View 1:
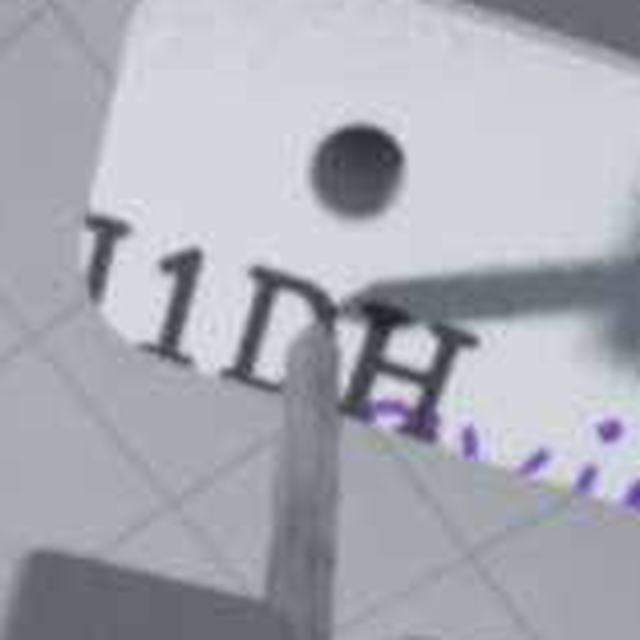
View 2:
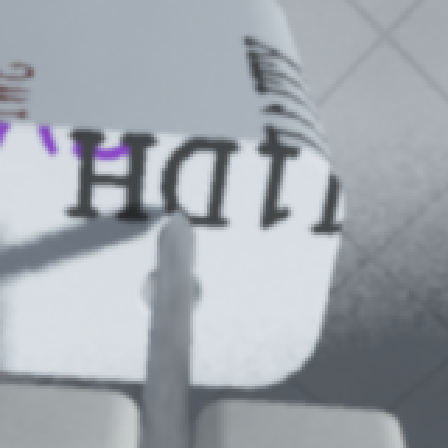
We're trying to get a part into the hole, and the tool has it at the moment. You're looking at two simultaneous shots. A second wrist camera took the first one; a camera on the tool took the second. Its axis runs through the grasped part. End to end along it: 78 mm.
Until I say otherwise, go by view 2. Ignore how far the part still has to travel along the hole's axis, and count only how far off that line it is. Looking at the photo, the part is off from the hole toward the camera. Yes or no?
Yes

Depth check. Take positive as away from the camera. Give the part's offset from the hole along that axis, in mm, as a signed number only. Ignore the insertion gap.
-10

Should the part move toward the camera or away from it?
away

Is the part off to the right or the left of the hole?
It's off to the right.

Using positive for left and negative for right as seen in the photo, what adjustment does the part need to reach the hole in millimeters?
+2 mm

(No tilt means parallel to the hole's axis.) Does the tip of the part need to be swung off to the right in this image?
No.

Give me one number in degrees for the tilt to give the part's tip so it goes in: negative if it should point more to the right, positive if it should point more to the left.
+4°
